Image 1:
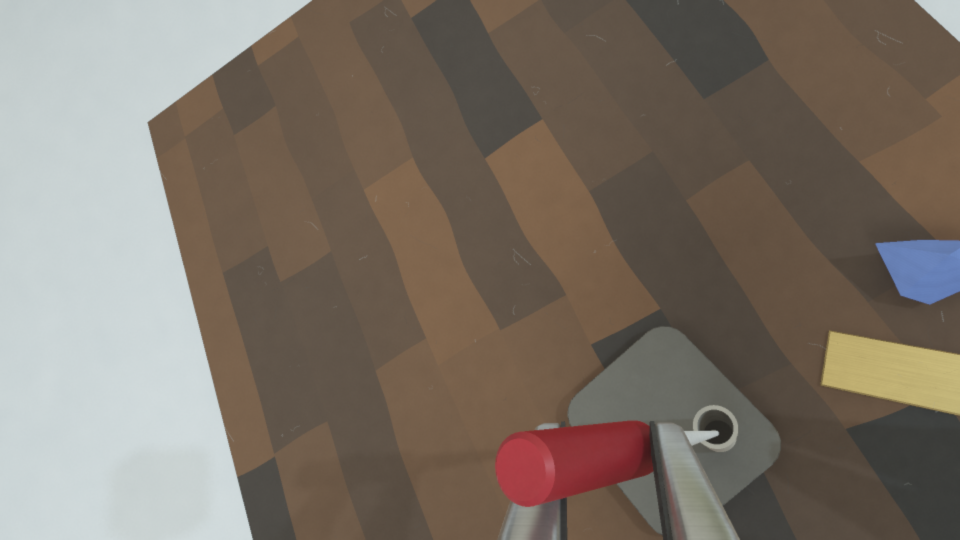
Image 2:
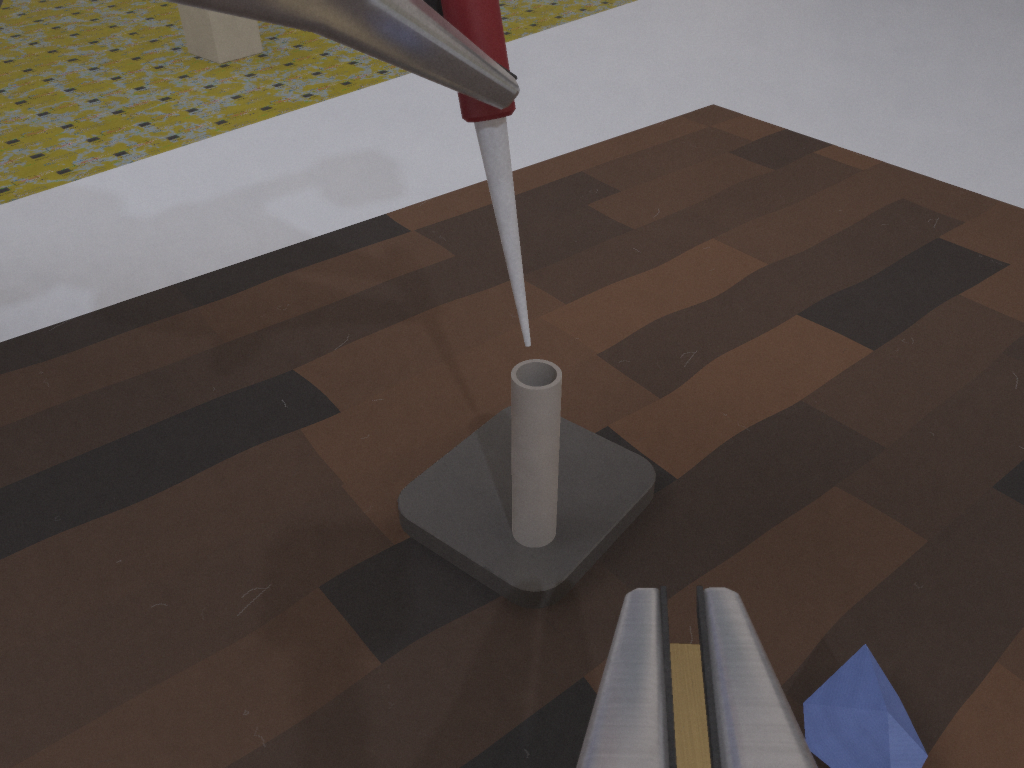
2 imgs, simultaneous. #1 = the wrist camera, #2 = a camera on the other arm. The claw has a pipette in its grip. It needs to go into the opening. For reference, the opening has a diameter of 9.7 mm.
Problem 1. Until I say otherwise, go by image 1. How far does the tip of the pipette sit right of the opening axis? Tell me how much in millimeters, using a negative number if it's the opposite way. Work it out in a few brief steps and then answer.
Tip at [716, 433], opening at [715, 426]
Gap along the axis ≈ 8.7 mm
Pushed straight in, it lands at [716, 434]
Its miss has a component of 0.7 px right
Scale that way ≈ 3.74 px/mm
Offset = 0.7 / 3.74 = 0.2 mm
Answer: +0.2
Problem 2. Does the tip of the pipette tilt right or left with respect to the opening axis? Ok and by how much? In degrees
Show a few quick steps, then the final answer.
Tip at [716, 433]
50 mm back along its center line: [638, 447]
If it were straight, that would be at [710, 422]
The difference has a component of 75.0 px left
At about 5.08 px/mm, that's 75.0 / 5.08 = 14.8 mm
Its top leans asin(14.8 / 50) = 17° that way, so its tip points right
Answer: 17° right
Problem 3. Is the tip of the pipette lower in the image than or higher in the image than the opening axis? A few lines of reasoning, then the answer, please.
Tip at [716, 433], opening at [715, 426]
Gap along the axis ≈ 8.7 mm
Pushed straight in, it lands at [716, 434]
Its miss has a component of 7.8 px down in the image
Scale that way ≈ 3.65 px/mm
Offset = 7.8 / 3.65 = 2.1 mm
Answer: Lower
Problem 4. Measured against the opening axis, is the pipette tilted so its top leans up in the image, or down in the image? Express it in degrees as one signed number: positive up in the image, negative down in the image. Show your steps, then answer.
Tip at [716, 433]
50 mm back along its center line: [638, 447]
If it were straight, that would be at [710, 422]
The difference has a component of 23.6 px down in the image
At about 5.06 px/mm, that's 23.6 / 5.06 = 4.7 mm
Its top leans asin(4.7 / 50) = 5° that way, so its tip points up in the image
Answer: -5
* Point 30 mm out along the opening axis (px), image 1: [712, 420]
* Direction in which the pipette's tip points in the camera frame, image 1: [0.62, 0.14, 0.77]
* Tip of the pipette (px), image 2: [528, 345]
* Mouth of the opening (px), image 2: [536, 374]
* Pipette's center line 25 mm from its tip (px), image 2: [510, 238]
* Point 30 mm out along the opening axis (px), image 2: [538, 262]
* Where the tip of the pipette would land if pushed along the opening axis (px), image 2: [527, 375]
